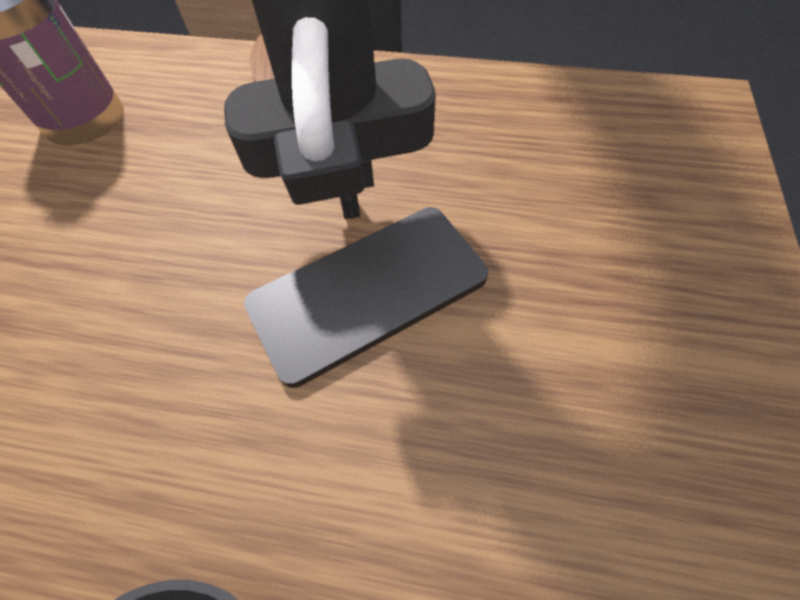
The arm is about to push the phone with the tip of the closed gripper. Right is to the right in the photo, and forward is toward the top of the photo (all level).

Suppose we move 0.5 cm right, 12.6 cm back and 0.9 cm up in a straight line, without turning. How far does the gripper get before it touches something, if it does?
About 2.2 cm
